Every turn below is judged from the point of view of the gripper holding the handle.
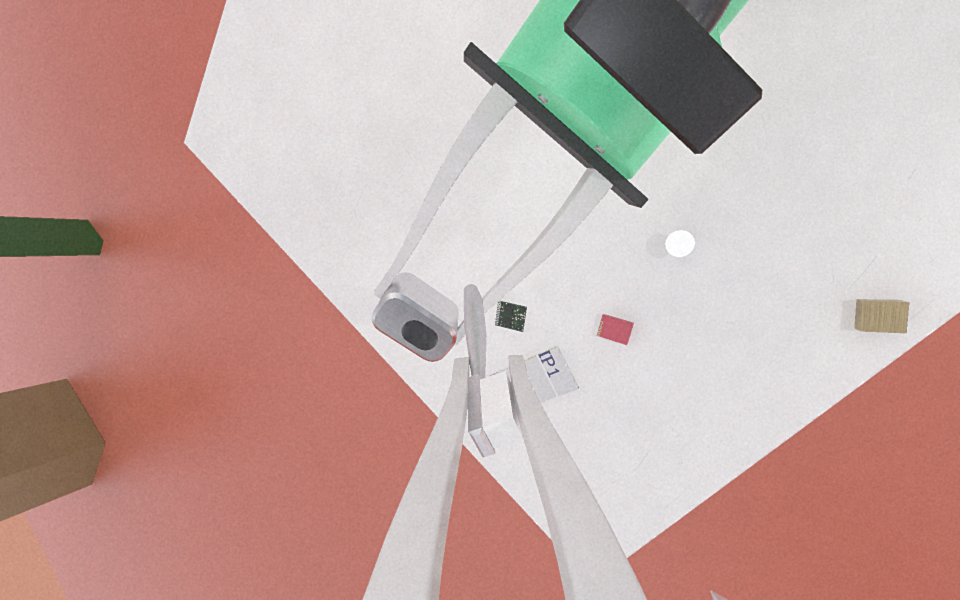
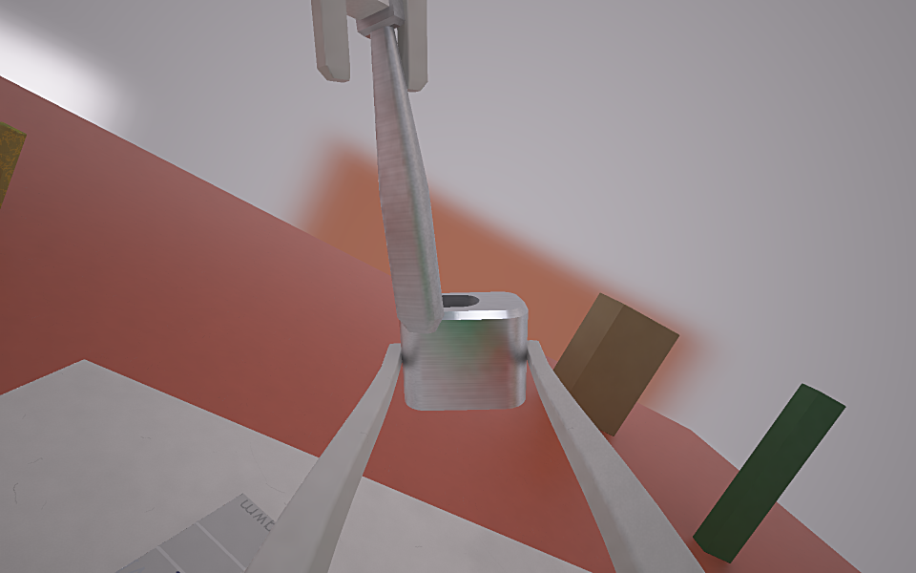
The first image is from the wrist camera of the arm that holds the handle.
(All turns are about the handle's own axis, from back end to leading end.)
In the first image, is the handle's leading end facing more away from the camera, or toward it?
Away
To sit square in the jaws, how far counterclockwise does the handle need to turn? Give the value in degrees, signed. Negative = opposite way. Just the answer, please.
-19
